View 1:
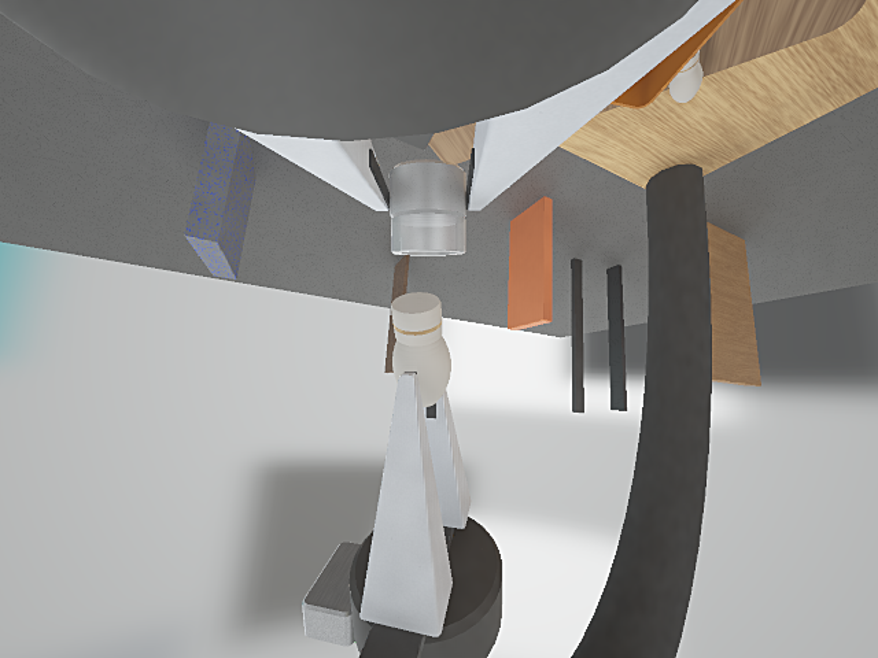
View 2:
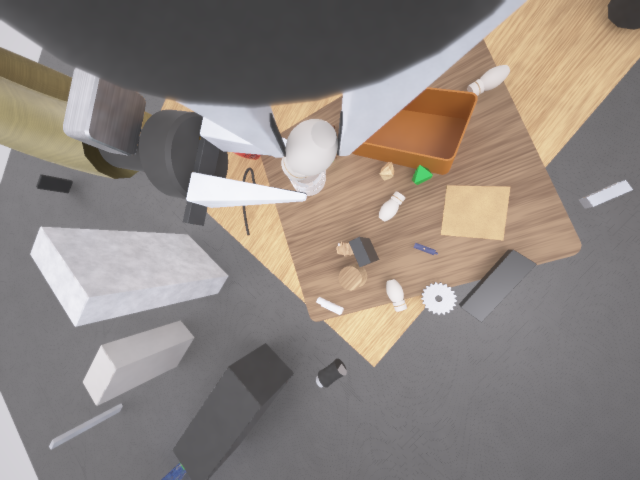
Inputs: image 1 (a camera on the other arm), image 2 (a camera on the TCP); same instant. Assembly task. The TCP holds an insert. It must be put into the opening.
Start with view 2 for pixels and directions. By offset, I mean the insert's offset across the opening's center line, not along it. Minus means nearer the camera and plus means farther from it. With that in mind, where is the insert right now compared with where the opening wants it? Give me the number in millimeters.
-3 mm

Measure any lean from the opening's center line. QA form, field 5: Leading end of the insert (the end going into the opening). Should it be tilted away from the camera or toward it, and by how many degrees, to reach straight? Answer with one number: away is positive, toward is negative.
-9.3°

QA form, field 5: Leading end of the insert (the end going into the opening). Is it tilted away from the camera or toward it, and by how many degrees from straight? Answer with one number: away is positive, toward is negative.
9.3°

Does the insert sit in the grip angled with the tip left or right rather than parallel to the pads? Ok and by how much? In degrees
left, 21.6 deg

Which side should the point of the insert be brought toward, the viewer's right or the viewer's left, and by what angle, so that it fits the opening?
The viewer's right, 19.8°

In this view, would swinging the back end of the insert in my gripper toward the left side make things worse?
No
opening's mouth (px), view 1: [429, 253]
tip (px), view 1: [415, 302]
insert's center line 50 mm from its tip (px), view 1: [424, 389]
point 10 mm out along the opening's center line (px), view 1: [429, 276]
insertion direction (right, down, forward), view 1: [-0.01, -0.98, -0.18]
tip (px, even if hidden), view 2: [296, 165]
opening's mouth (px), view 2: [305, 168]
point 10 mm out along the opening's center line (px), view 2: [304, 163]
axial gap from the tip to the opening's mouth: 21 mm
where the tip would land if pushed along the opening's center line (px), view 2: [299, 174]
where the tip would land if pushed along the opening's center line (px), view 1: [414, 252]
